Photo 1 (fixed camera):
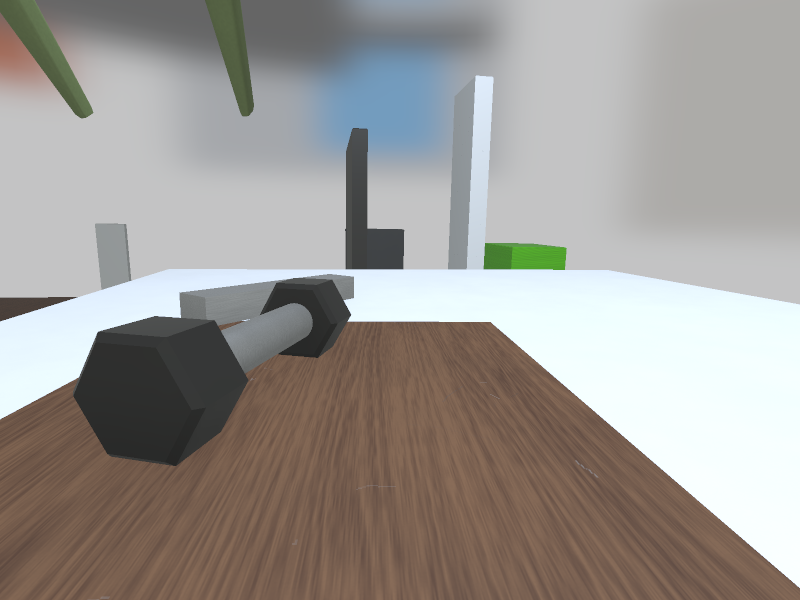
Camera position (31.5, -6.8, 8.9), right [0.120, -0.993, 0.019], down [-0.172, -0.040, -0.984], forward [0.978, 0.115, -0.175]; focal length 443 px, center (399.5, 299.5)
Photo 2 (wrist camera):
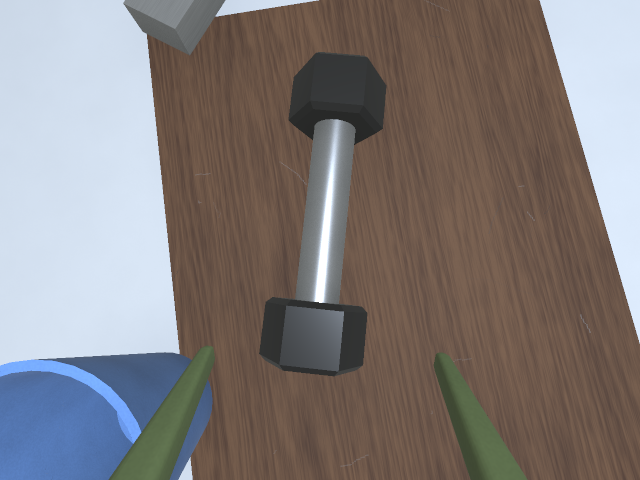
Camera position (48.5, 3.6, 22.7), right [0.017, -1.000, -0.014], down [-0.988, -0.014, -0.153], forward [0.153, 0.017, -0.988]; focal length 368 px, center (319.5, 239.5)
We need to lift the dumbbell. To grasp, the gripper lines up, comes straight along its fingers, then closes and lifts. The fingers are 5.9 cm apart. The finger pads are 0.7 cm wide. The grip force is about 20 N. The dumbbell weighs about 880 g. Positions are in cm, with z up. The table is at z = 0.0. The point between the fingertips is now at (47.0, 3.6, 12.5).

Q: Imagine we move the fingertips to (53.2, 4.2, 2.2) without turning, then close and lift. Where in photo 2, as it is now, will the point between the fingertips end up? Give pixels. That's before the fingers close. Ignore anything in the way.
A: (314, 213)

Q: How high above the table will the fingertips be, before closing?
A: 2.2 cm

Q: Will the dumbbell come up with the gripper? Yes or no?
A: Yes
